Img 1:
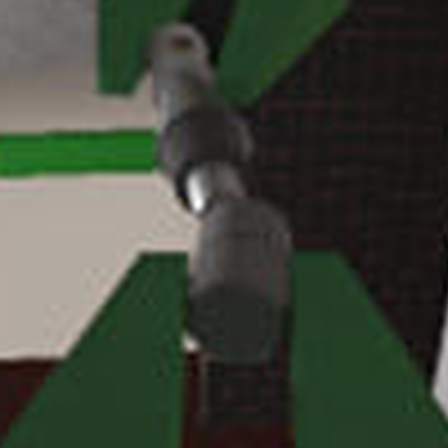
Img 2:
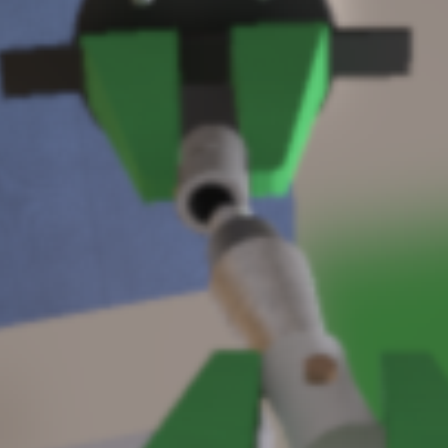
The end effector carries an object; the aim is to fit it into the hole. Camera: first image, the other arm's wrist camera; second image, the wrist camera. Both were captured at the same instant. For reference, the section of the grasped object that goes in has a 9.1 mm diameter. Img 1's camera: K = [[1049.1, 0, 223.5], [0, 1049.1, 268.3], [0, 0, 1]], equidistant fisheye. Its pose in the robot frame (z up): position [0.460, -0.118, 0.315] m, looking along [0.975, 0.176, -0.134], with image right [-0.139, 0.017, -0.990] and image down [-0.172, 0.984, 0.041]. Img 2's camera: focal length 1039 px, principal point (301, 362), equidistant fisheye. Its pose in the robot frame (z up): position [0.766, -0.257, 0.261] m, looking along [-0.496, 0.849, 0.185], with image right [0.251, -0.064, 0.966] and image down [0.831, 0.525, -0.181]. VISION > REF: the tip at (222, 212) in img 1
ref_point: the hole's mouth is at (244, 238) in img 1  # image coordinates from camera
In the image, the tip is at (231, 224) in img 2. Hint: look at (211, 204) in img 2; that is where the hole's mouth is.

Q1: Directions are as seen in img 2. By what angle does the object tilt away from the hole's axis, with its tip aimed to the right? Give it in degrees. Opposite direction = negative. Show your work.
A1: Tip at (231, 224)
50 mm back along its center line: (299, 365)
If it were straight, that would be at (233, 375)
The difference has a component of 65.8 px to the right
At about 6.23 px/mm, that's 65.8 / 6.23 = 10.6 mm
Its rear end leans asin(10.6 / 50) = 12° that way, so its tip points to the left
Final answer: -12
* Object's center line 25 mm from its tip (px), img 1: (203, 147)
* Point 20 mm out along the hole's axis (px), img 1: (249, 181)
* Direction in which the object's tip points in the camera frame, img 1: [0.15, 0.54, -0.83]
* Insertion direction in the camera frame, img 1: [-0.06, 0.54, -0.84]
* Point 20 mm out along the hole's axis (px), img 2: (210, 252)
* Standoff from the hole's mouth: 8.8 mm
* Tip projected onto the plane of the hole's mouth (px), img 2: (231, 204)
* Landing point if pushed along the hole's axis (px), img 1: (219, 238)
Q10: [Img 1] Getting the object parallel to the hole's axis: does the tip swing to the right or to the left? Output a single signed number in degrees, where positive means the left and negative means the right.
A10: 12
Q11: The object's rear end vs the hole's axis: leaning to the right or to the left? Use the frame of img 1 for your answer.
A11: Left
